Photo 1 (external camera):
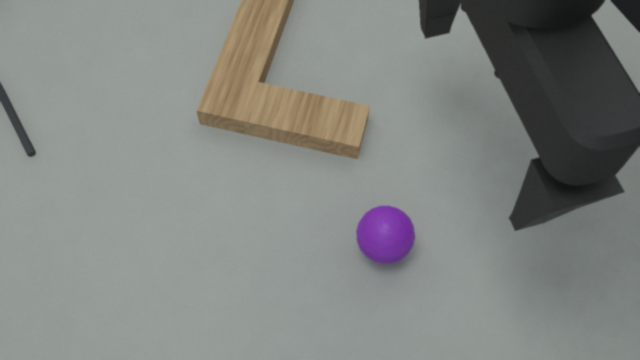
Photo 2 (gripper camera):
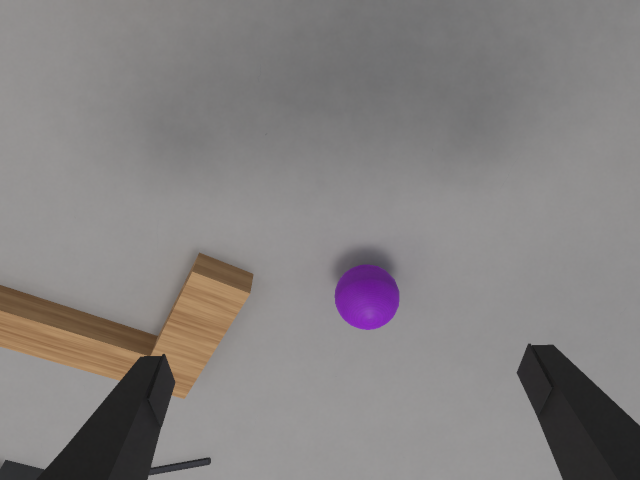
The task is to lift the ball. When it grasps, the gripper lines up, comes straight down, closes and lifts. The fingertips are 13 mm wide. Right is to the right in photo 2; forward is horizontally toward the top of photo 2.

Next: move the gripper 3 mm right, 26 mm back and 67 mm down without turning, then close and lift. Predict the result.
A finger catches its edge, and pushes it aside.

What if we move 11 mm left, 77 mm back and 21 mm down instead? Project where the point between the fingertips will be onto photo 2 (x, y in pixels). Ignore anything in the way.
(310, 436)

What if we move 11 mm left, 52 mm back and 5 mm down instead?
(309, 442)

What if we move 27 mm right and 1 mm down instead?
(435, 360)

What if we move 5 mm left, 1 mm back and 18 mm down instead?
(327, 321)

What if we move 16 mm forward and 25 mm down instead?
(342, 265)

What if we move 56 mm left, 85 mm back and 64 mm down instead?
(227, 367)
